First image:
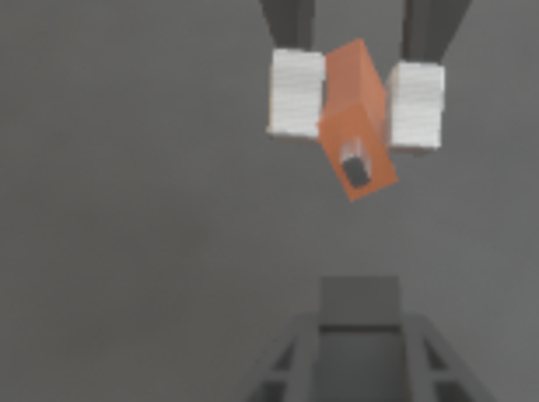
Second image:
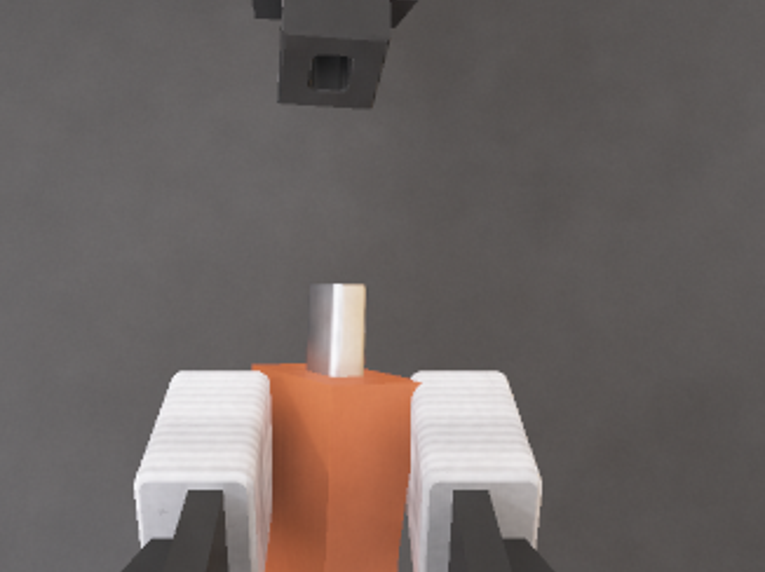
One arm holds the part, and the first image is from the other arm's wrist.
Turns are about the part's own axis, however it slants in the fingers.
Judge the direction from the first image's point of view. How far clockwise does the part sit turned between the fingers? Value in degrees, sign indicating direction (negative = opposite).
-31

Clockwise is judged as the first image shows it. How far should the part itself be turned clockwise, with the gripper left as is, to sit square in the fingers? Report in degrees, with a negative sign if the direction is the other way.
31

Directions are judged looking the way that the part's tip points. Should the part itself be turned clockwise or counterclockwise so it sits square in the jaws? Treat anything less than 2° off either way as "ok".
Counterclockwise
